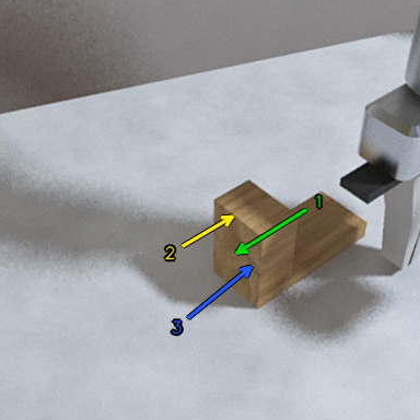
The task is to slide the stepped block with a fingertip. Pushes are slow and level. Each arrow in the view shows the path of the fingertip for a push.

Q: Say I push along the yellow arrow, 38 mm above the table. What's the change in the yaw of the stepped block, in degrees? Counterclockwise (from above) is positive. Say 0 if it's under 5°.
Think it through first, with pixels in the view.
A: The push goes from (183, 245) to (232, 216).
In the view, it goes mostly right.
The center of mass is at (272, 242). Projected to the push's height, it's at (274, 223).
The push's line passes above the center of mass.
Pushing right, above the center of mass, turns it clockwise.
Answer: -14
